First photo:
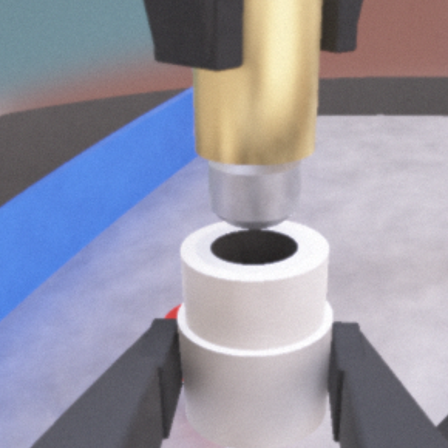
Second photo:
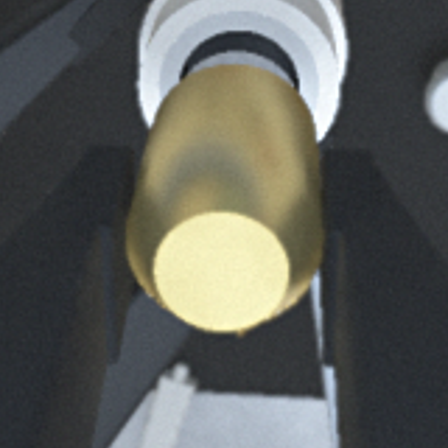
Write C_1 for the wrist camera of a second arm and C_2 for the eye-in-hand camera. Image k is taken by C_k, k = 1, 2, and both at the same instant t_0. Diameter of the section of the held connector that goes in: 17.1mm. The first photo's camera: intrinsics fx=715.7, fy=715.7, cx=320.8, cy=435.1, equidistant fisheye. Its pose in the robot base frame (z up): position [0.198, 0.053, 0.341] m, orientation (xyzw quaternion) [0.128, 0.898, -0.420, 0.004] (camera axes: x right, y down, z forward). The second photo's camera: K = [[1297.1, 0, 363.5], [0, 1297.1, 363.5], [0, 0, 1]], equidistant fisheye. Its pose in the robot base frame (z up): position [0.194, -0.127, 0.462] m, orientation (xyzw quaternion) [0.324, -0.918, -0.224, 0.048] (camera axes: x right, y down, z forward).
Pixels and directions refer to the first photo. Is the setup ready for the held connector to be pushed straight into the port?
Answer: Yes. It's lined up and straight, so slide it straight in.
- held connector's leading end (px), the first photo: (254,216)
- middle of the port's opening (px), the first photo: (254,246)
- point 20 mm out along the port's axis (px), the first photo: (254,148)
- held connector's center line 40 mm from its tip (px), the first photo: (256,6)
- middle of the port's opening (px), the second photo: (239,87)
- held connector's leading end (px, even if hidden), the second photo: (237,103)
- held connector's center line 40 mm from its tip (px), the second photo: (224,235)
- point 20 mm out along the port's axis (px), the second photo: (233,141)
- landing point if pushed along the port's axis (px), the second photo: (239,87)
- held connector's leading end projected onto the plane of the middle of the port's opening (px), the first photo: (254,246)
